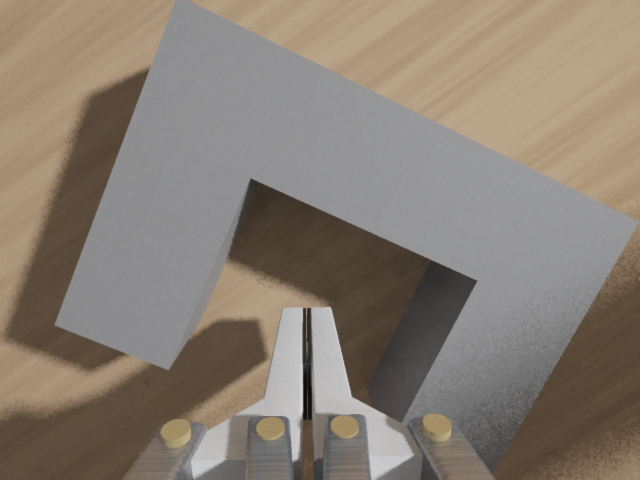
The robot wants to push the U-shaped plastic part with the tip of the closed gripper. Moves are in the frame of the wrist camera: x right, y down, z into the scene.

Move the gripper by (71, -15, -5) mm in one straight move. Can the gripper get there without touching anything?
No.

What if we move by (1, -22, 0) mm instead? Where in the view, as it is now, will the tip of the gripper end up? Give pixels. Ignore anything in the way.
(309, 249)
